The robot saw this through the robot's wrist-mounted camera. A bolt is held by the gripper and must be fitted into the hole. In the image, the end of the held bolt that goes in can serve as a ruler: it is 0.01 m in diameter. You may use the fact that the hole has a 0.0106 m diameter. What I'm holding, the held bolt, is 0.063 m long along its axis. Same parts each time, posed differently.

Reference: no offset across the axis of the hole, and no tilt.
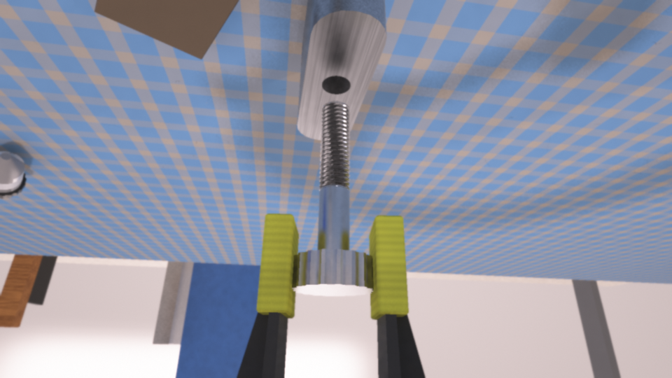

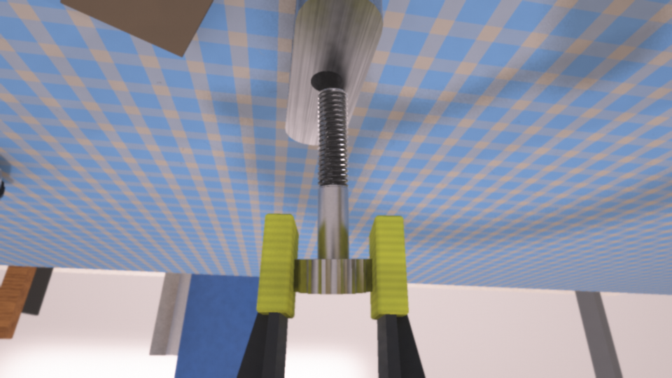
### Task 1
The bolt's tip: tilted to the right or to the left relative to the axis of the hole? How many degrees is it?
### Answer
1.5° left
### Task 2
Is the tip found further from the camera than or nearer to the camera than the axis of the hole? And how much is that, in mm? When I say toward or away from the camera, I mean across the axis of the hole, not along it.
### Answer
3.3 mm further
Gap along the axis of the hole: 1.9 mm

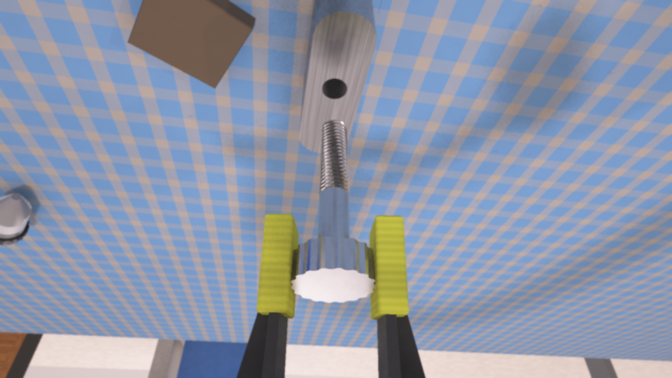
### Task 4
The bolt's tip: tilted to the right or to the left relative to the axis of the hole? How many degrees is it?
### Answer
0.1° right
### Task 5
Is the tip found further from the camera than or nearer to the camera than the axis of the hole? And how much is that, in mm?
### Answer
0.2 mm nearer
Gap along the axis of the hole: 23.8 mm

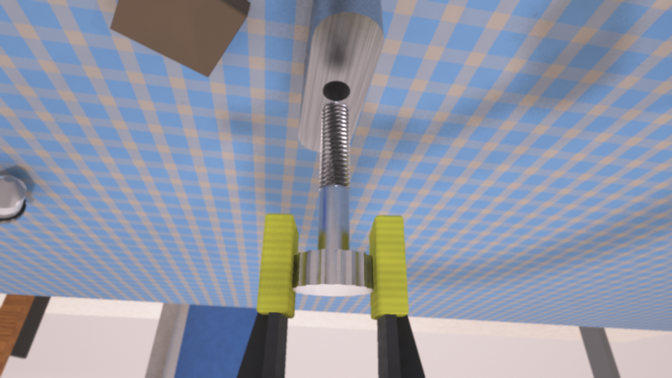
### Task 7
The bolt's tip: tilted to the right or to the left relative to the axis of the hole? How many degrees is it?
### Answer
0.4° left
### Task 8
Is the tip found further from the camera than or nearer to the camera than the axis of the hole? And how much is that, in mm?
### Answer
4.1 mm nearer
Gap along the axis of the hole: 12.7 mm

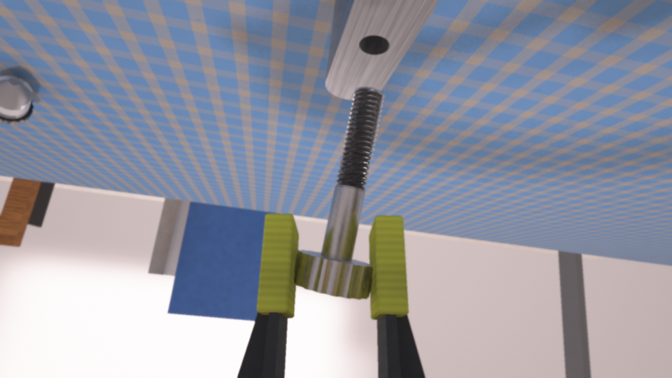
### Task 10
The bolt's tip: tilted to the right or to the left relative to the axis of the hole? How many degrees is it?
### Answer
6.4° right
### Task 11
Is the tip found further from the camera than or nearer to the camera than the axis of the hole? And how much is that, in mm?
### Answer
4.4 mm nearer
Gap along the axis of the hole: 21.0 mm
